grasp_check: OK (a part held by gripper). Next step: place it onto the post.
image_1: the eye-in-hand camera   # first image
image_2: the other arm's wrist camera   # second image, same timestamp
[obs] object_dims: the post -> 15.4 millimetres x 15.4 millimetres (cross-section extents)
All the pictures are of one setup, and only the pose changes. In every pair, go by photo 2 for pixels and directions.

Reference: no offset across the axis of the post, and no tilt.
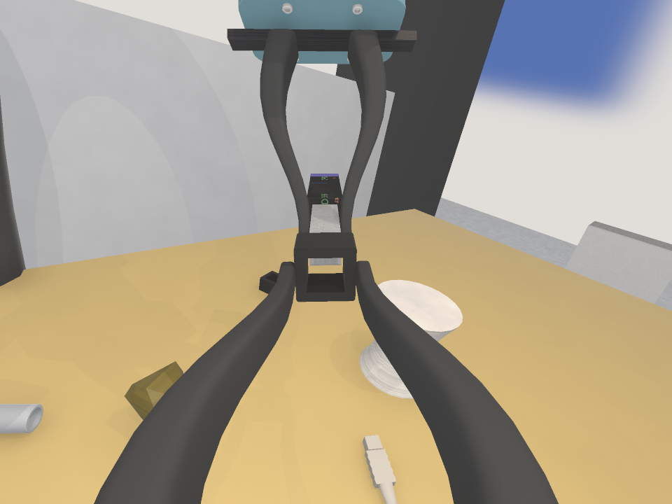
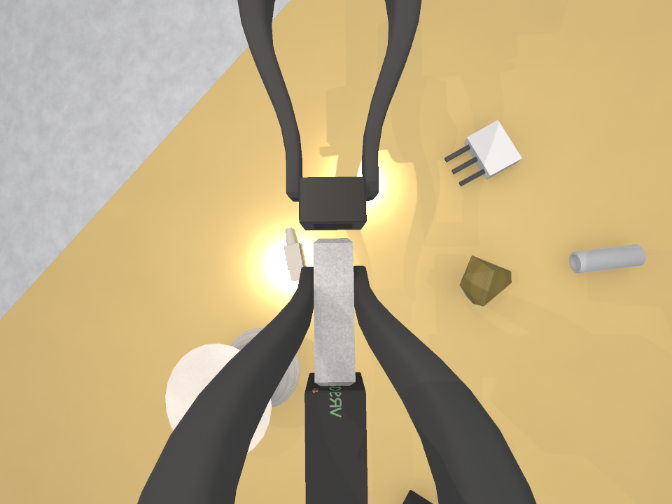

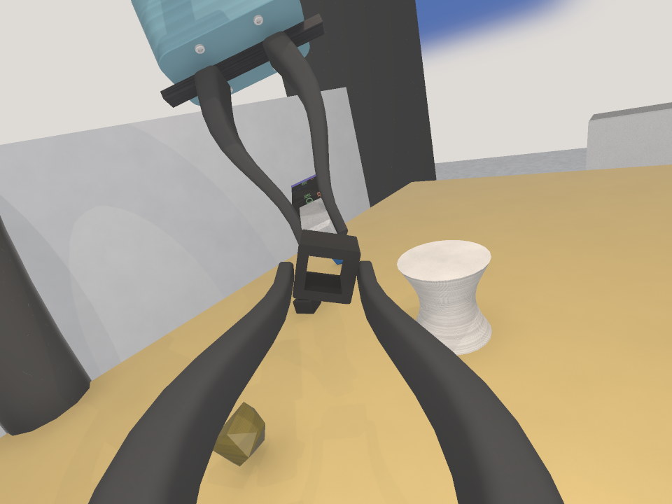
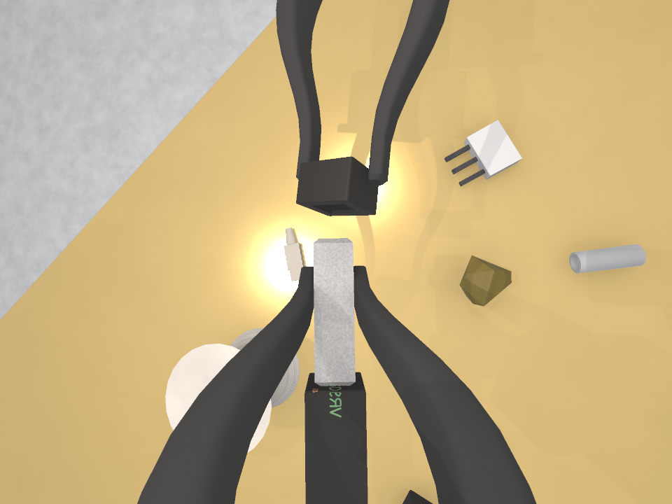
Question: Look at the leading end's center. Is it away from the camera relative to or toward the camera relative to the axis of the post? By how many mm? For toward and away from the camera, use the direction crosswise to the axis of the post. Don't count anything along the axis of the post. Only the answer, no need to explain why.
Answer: Away, 3.9 mm
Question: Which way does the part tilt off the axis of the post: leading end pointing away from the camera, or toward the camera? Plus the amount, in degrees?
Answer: Toward, 2 degrees
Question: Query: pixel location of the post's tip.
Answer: (333, 239)
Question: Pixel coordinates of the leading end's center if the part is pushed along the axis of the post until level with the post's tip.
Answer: (337, 240)

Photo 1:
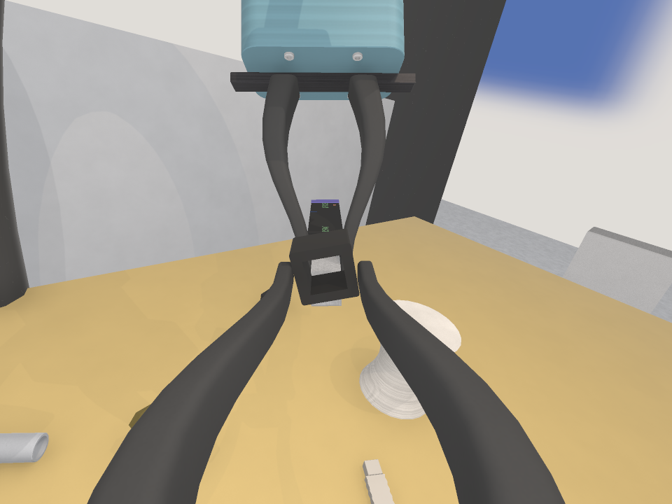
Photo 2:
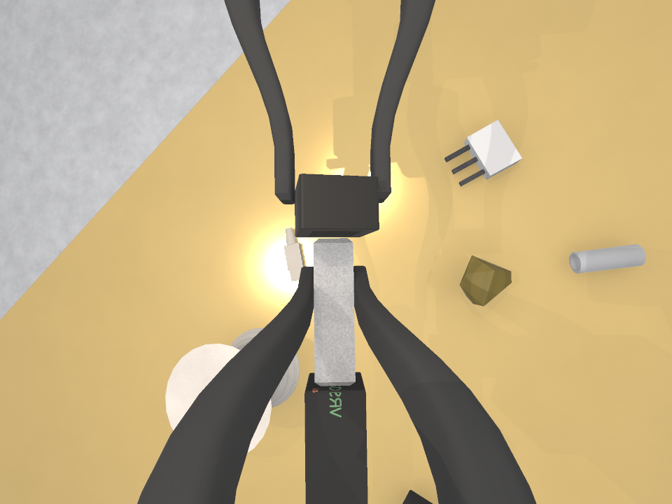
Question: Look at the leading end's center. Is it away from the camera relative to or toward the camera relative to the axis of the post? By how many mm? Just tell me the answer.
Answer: Toward, 20.4 mm
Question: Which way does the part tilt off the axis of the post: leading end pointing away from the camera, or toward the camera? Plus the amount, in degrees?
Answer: 0 degrees
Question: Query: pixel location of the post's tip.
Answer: (333, 239)
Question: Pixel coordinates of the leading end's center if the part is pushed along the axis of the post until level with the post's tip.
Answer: (333, 234)

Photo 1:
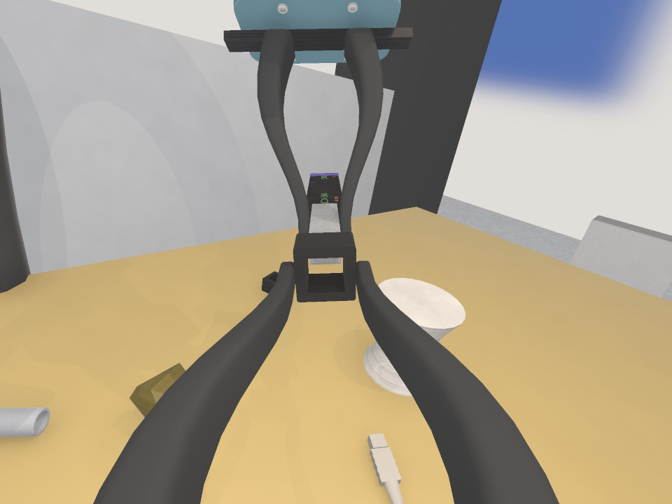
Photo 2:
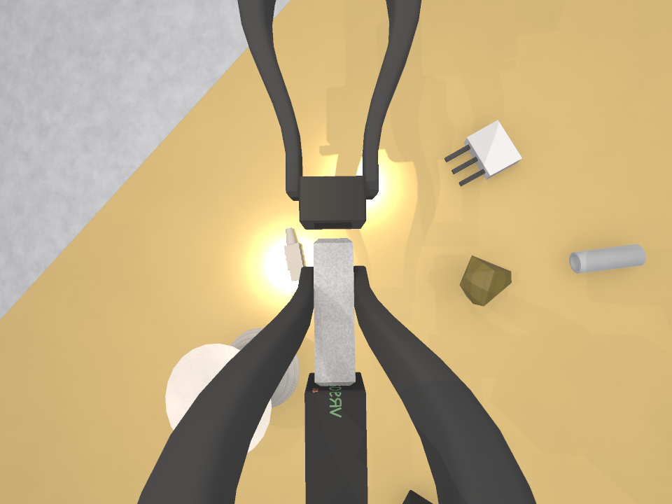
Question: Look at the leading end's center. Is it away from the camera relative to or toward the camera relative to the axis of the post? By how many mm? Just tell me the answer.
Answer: Away, 0.4 mm
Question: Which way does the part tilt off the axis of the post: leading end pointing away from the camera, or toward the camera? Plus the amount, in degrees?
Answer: 0 degrees
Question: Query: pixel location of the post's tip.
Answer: (333, 239)
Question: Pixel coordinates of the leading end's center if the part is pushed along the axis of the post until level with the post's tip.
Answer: (333, 239)
